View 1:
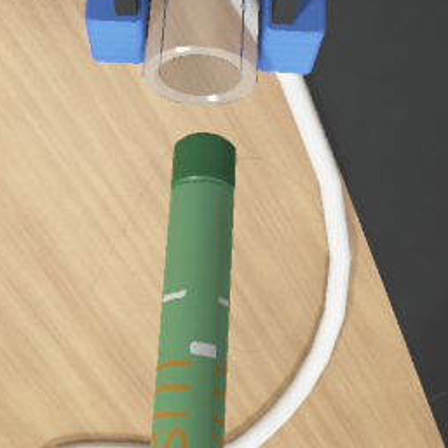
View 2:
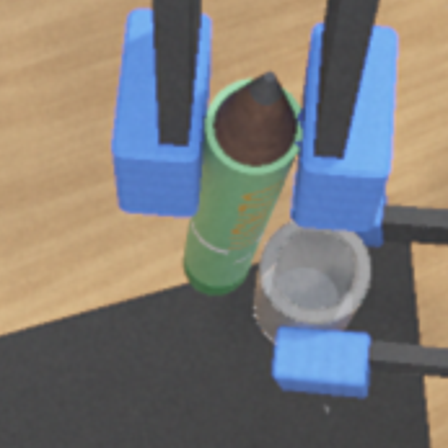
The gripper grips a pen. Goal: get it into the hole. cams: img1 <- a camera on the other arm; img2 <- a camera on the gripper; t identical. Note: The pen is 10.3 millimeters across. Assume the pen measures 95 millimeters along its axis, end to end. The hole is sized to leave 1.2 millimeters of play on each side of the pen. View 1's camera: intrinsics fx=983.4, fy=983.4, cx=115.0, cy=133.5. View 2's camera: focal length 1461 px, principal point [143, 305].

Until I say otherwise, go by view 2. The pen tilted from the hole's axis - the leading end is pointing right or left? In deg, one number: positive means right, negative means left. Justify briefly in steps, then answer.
Leading end at [215, 264]
50 mm back along its center line: [236, 189]
If it were straight, that would be at [214, 187]
The difference has a component of 22.0 px right
At about 8.12 px/mm, that's 22.0 / 8.12 = 2.7 mm
Its tail end leans asin(2.7 / 50) = 3° that way, so its leading end points left
Final answer: -3
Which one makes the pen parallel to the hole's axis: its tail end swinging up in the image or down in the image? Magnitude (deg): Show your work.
Leading end at [215, 264]
50 mm back along its center line: [236, 189]
If it were straight, that would be at [214, 187]
The difference has a component of 2.5 px down in the image
At about 7.85 px/mm, that's 2.5 / 7.85 = 0.3 mm
Its tail end leans asin(0.3 / 50) = 0° that way
Final answer: 0°
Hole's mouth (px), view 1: [199, 79]
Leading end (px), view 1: [205, 145]
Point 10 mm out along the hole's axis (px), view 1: [195, 137]
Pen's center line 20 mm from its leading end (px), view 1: [198, 256]
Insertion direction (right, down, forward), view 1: [0.10, -0.89, 0.44]
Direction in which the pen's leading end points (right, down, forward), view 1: [0.10, -0.86, 0.49]
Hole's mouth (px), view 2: [315, 269]
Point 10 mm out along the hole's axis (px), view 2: [319, 257]
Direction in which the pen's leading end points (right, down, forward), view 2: [0.00, 0.16, 0.99]
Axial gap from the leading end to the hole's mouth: 3.3 mm
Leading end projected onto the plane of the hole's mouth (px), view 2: [215, 268]
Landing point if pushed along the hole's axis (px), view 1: [206, 127]
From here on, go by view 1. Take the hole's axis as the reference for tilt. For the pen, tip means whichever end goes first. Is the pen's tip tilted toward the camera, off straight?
No.
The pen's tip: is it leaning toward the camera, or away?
away
